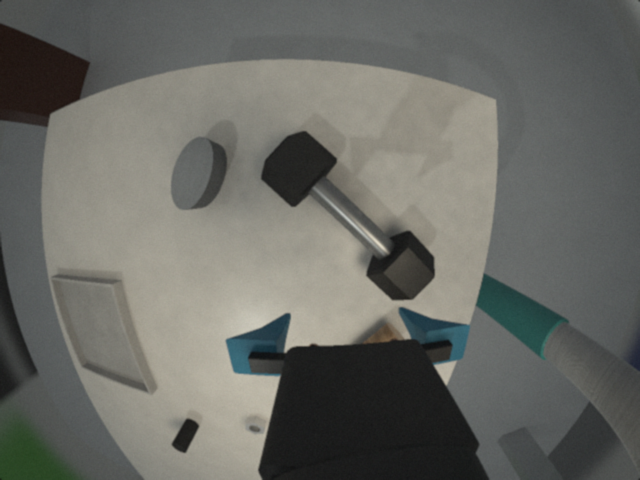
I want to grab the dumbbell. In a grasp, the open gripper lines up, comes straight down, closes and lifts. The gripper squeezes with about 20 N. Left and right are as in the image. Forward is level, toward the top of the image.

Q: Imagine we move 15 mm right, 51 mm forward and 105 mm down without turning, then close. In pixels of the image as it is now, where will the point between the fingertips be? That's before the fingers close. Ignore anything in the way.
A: (353, 217)

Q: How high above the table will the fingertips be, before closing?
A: 34 mm

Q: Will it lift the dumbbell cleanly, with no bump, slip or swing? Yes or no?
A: No

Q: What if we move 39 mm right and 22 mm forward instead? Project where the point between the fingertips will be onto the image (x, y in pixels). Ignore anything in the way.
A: (409, 278)

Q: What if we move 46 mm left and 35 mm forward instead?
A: (268, 258)

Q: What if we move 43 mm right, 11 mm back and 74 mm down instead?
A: (385, 287)

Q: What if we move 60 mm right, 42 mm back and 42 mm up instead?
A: (446, 397)

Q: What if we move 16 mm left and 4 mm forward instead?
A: (318, 308)

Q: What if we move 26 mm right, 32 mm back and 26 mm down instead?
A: (375, 334)

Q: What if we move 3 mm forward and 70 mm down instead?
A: (339, 274)

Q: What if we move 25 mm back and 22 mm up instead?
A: (346, 366)
